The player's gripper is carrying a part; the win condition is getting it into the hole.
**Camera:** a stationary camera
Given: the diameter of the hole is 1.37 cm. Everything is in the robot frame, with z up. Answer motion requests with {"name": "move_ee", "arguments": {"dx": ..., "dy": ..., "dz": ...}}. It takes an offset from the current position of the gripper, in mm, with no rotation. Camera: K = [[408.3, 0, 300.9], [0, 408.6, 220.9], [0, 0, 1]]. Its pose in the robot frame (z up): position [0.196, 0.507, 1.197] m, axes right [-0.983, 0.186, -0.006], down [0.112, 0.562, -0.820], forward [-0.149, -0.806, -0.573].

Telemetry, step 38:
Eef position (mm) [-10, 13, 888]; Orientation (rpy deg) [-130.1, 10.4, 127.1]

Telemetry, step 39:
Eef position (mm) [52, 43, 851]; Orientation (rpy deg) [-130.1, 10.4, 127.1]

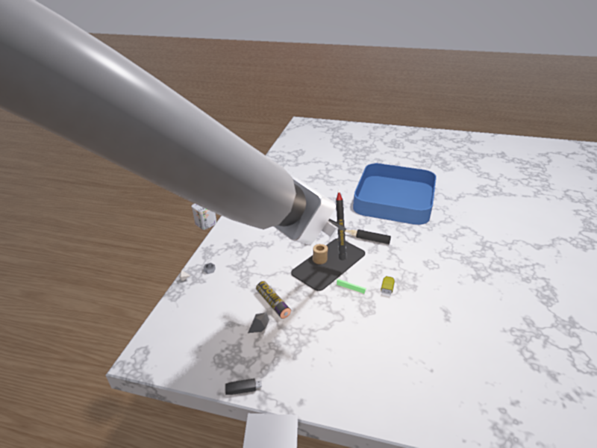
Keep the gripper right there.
{"name": "move_ee", "arguments": {"dx": 0, "dy": 0, "dz": 0}}
